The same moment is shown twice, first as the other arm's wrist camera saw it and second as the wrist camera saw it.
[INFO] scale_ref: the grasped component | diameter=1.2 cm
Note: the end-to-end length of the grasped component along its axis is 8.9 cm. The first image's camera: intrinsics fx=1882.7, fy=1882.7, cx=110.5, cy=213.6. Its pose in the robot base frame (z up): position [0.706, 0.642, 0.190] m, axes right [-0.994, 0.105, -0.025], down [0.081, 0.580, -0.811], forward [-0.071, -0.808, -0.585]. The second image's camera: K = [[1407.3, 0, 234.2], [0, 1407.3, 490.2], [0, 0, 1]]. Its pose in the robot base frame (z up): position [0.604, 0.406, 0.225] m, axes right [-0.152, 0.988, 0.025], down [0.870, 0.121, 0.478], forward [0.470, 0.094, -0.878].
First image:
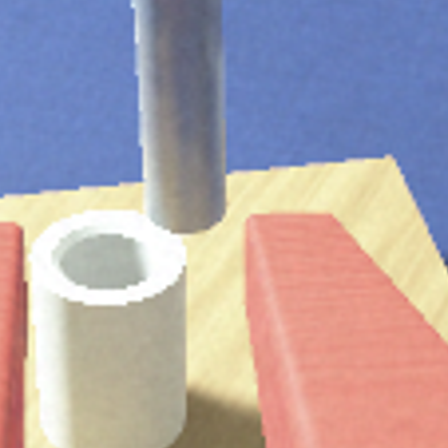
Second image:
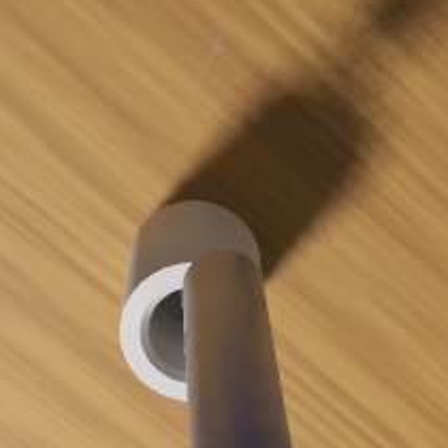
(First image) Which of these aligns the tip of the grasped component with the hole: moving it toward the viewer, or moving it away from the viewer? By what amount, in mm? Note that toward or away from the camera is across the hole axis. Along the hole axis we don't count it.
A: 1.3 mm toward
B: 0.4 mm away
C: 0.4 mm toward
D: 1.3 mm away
D
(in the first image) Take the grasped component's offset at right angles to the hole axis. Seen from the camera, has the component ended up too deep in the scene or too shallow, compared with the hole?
Too shallow
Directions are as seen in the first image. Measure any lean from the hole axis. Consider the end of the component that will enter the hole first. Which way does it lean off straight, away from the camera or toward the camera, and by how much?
Away from the camera, 2.0°
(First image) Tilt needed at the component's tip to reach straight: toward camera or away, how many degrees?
Toward, 2.0°
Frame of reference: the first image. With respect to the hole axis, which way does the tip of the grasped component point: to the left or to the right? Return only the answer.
Right
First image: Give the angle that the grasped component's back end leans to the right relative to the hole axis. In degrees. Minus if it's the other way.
-1.8
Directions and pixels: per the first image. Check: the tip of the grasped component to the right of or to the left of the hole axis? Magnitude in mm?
Right, 11.8 mm
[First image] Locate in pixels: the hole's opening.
(107, 255)
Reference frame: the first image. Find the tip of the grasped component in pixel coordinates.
(186, 217)
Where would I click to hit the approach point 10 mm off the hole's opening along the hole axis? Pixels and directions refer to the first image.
(106, 201)
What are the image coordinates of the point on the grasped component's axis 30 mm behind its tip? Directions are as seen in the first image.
(179, 45)
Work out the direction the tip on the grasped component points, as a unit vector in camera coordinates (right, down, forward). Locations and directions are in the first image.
[0.06, 0.79, 0.61]
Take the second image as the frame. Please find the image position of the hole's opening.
(194, 333)
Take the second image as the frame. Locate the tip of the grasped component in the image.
(222, 283)
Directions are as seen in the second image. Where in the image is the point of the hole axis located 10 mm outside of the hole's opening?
(194, 359)
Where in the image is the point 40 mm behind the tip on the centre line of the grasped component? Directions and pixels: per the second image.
(236, 409)
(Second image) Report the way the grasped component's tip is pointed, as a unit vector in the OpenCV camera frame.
[-0.05, -0.51, 0.86]
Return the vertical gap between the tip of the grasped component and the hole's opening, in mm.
7.8 mm
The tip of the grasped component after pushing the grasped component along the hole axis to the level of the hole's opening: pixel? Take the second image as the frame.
(221, 266)
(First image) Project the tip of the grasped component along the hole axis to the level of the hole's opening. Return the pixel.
(186, 259)
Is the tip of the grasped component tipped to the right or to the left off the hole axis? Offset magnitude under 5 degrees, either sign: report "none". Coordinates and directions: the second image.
none
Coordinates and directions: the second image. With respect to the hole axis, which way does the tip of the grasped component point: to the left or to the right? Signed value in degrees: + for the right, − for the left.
-1.5
